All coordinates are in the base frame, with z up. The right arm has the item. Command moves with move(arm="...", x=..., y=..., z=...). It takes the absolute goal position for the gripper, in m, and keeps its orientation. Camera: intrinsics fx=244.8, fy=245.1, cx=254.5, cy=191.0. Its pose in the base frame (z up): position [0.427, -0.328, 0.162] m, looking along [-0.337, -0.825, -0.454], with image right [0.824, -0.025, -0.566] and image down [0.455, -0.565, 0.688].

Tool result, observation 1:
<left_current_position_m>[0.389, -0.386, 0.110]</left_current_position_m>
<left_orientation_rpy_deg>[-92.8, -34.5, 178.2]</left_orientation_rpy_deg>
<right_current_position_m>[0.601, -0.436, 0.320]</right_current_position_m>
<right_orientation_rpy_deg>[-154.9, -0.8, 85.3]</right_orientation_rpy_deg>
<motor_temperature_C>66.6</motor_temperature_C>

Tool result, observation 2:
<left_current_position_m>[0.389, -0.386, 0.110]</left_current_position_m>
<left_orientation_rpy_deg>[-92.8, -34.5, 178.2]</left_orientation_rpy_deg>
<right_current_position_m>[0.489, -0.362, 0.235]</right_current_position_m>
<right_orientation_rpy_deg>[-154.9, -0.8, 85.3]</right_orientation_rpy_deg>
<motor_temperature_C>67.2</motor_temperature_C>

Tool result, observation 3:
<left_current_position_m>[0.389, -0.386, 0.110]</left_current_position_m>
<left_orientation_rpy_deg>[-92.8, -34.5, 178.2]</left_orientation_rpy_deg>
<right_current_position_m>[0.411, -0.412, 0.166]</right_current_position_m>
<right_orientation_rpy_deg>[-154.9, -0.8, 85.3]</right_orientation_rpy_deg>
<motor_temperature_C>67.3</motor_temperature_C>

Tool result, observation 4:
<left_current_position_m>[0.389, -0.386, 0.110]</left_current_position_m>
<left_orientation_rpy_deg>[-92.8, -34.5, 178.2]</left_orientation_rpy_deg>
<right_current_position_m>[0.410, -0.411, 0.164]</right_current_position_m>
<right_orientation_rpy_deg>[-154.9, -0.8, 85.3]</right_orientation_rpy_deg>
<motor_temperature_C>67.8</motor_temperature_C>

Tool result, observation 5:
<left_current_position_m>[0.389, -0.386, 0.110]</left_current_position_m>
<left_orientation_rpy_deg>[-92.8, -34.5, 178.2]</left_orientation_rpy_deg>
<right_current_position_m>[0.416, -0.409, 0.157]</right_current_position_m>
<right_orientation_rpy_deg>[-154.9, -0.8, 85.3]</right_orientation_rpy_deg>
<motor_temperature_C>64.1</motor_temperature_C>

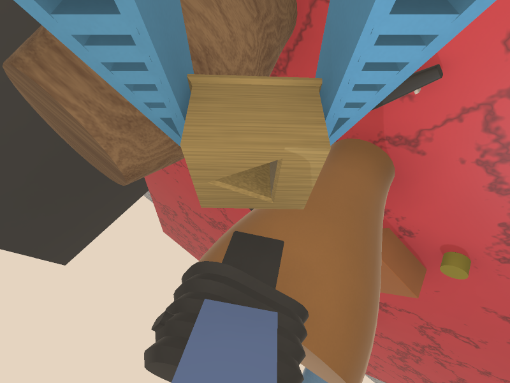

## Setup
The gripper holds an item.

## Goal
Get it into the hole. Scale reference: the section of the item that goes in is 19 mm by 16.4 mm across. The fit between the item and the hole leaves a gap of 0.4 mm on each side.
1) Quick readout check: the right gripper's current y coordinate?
-0.409 m
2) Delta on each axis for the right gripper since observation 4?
[0.006, 0.002, -0.007]
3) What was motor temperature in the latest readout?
64.1 C
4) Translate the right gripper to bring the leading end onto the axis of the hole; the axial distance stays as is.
move(arm="right", x=0.416, y=-0.379, z=0.159)
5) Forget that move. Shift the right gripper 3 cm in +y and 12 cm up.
move(arm="right", x=0.416, y=-0.379, z=0.277)
